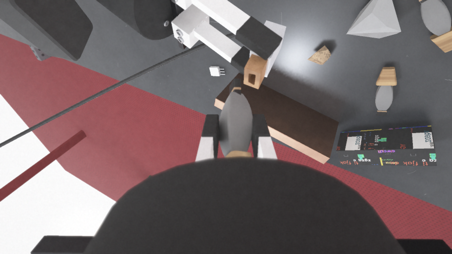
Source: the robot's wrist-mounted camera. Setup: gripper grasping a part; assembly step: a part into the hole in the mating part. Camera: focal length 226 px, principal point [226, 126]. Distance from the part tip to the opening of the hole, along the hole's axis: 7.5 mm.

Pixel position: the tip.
[234, 83]
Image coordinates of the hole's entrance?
[251, 79]
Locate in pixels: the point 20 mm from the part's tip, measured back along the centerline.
[234, 110]
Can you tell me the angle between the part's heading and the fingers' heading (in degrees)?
35.5
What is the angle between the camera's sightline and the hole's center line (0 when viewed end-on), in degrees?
58.4
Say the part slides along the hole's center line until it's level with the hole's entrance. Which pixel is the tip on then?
[239, 74]
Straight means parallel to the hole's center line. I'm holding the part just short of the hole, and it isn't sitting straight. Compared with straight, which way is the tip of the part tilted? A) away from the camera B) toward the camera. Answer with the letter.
A
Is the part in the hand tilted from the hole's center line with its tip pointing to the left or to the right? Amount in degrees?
22.9° left
